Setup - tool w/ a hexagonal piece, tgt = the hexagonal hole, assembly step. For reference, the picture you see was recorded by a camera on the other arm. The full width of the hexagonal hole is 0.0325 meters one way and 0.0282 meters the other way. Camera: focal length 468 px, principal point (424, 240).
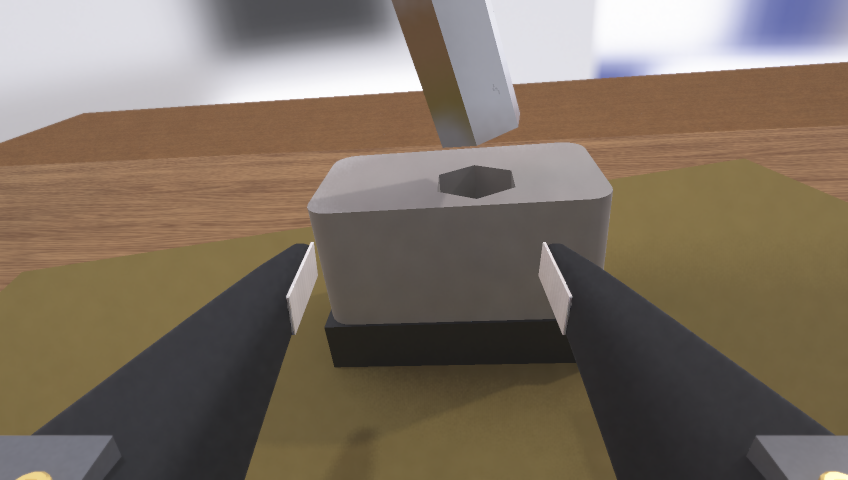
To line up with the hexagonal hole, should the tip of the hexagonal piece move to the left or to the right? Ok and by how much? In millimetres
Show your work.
Lower end at (481, 130), hexagonal hole at (475, 180)
Gap along the axis ≈ 19.1 mm
Pushed straight in, it lands at (483, 180)
Its miss has a component of 7.9 px to the right
Scale that way ≈ 2.68 px/mm
Offset = 7.9 / 2.68 = 2.9 mm
So: 2.9 mm left
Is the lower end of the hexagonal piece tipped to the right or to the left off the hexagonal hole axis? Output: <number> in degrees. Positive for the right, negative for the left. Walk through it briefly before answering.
Lower end at (481, 130)
30 mm back along its center line: (455, 44)
If it were straight, that would be at (478, 39)
The difference has a component of 23.1 px to the left
At about 3.09 px/mm, that's 23.1 / 3.09 = 7.5 mm
Its top leans asin(7.5 / 30) = 14° that way, so its lower end points to the right
So: 14
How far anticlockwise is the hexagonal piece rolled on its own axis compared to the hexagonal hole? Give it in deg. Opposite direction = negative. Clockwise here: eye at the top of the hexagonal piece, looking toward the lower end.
-8
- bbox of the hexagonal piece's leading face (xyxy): [443, 113, 519, 147]
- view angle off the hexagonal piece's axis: 74°
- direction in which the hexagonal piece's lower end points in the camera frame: [0.34, 0.83, 0.44]
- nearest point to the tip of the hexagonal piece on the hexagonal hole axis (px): (473, 130)
